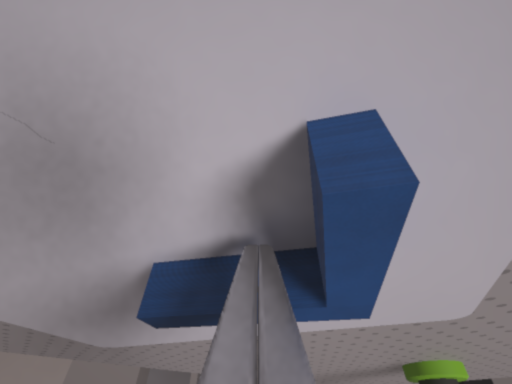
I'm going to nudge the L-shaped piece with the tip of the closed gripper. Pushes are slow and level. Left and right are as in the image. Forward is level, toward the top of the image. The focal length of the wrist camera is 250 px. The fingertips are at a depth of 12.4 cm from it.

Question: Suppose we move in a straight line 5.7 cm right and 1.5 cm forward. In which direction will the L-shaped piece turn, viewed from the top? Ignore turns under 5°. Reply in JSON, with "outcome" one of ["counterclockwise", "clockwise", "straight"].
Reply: {"outcome": "clockwise"}

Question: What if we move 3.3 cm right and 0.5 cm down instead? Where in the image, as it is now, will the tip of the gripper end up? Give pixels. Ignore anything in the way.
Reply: (323, 240)

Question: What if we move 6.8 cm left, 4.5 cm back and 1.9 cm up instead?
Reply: (139, 314)

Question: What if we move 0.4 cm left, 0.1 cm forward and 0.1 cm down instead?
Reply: (250, 245)
